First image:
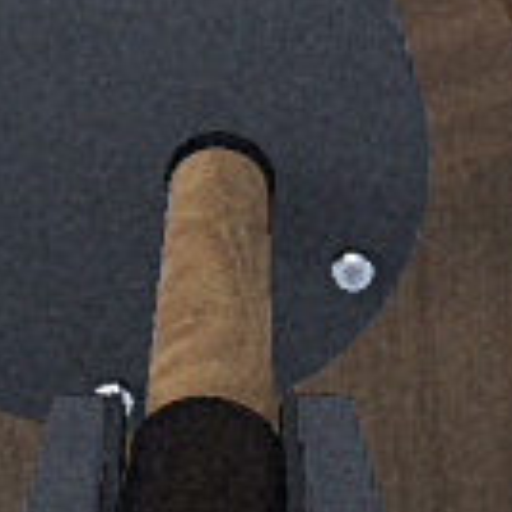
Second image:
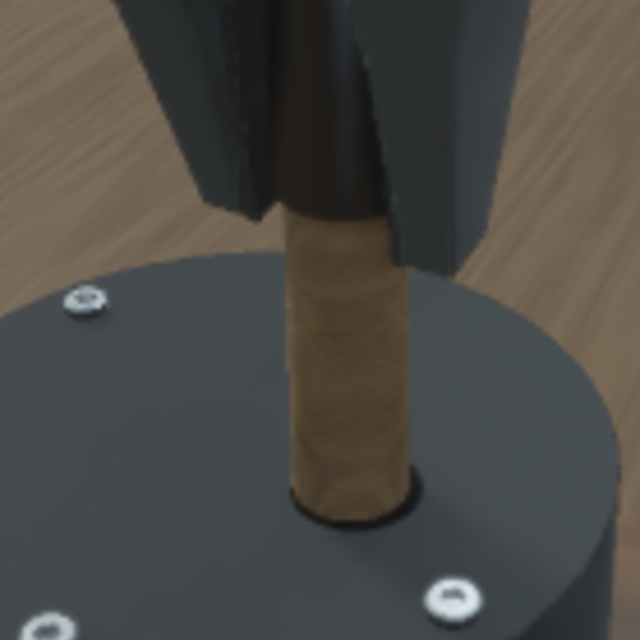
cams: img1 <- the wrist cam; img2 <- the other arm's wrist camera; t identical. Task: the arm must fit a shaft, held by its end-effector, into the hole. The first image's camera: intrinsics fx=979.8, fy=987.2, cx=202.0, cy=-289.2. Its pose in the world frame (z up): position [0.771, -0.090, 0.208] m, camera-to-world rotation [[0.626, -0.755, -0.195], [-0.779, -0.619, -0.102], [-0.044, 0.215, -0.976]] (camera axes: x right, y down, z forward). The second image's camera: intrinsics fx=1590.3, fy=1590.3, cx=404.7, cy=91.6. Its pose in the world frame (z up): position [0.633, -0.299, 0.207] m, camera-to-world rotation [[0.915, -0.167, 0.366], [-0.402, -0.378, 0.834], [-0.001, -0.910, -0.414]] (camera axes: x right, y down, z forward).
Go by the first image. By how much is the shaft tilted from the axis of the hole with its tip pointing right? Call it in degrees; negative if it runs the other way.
0
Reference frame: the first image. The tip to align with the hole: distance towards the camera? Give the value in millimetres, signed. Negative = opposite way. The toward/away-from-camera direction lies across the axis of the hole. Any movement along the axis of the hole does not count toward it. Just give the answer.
0.9
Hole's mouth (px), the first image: (220, 180)
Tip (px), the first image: (218, 191)
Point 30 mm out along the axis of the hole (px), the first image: (213, 353)
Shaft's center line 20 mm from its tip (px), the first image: (213, 300)
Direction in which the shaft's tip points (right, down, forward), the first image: [0.04, -0.21, 0.98]
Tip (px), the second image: (351, 482)
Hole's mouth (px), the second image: (356, 487)
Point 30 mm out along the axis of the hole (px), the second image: (353, 279)
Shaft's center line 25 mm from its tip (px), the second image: (348, 309)
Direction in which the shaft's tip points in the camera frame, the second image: [0.00, 0.91, 0.41]
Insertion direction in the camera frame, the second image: [0.00, 0.91, 0.41]
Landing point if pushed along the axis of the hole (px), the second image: (351, 490)
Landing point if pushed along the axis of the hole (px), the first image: (218, 185)
